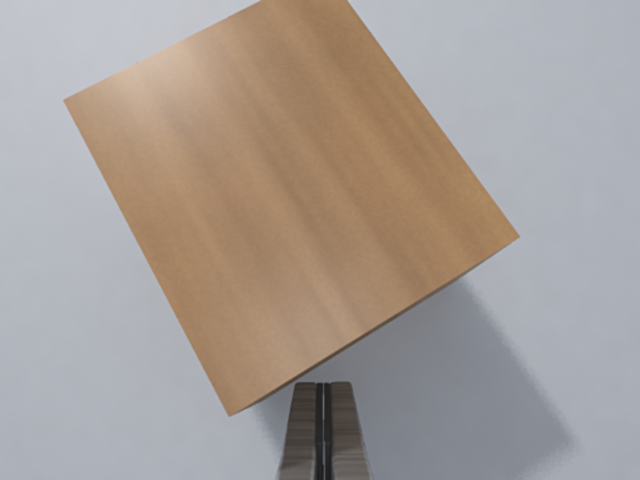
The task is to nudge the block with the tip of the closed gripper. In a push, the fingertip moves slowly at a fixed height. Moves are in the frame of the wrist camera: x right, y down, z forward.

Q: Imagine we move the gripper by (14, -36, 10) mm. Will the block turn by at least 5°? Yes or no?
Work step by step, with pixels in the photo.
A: The push goes from (323, 419) to (374, 277).
In the photo, it goes mostly up.
The center of mass is at (290, 206). Projected to the push's height, it's at (294, 225).
The push's line passes right of the center of mass.
Pushing up, right of the center of mass, turns it counterclockwise.
Answer: Yes
